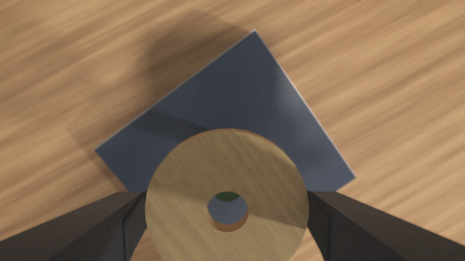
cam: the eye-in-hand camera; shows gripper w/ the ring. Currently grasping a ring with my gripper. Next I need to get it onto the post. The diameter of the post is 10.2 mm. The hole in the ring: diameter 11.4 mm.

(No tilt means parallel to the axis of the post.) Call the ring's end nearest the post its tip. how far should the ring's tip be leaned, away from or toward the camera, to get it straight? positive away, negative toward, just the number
-2.8°
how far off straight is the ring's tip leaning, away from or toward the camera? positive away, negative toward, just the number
+2.8°
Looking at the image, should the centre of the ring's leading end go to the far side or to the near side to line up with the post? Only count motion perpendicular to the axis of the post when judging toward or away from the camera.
Near side
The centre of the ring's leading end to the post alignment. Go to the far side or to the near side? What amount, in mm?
2 mm to the near side
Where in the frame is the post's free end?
(227, 186)
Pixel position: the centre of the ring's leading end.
(227, 205)
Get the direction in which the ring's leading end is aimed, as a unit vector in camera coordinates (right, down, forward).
[-0.01, -0.14, 0.99]
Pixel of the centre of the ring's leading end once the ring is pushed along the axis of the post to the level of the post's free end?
(227, 192)
